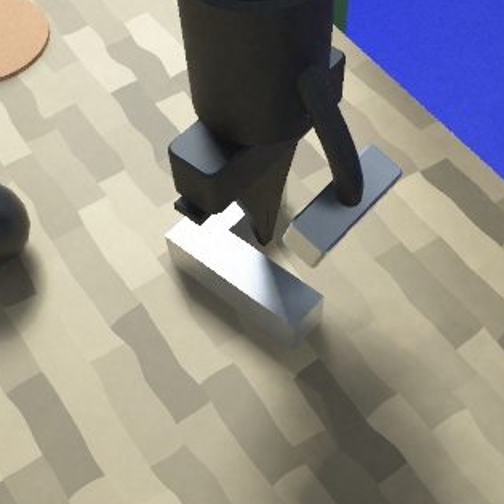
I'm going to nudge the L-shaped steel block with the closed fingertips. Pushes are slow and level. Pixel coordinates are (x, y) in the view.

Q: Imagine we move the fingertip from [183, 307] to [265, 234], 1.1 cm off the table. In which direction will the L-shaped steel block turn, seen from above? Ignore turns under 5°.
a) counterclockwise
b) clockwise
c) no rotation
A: c
